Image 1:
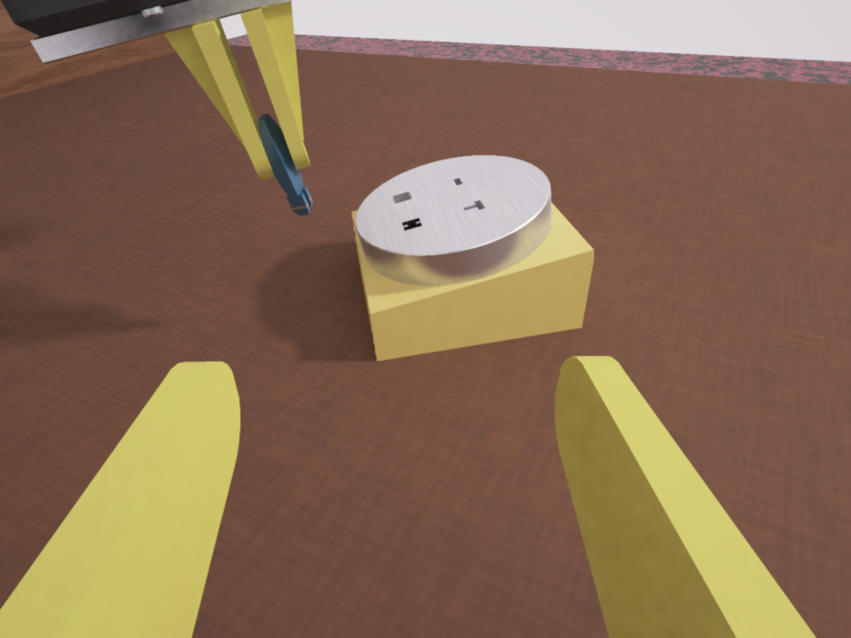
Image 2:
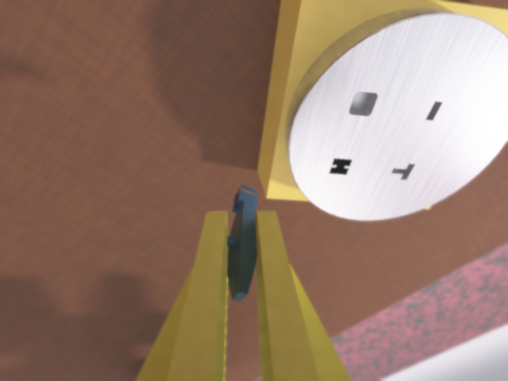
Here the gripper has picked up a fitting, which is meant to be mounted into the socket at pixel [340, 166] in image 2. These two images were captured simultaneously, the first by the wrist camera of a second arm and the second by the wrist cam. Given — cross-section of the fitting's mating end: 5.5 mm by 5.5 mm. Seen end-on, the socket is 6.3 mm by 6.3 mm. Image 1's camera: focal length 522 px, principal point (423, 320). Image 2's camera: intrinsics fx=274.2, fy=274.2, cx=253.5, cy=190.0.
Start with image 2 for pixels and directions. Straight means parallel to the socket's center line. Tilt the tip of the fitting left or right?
Left

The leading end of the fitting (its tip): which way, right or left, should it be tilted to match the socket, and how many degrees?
Left, 3.5°

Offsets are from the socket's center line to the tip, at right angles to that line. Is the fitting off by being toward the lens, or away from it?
Toward the lens, 12 mm.

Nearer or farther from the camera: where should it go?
farther

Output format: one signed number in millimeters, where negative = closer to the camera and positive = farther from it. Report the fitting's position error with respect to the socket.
-12

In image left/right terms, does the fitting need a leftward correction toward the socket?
No

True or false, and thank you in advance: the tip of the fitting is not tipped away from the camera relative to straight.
True

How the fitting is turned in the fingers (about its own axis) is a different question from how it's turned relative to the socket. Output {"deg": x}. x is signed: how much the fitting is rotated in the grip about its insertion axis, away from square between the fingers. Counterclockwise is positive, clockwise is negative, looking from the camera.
{"deg": -23.9}

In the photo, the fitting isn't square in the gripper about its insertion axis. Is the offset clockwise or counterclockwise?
Clockwise

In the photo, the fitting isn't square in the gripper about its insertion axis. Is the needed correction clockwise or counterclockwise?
Counterclockwise

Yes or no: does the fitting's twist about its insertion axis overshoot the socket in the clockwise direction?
Yes

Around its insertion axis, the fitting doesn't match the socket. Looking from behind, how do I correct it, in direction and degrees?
Counter-clockwise by 19.2°
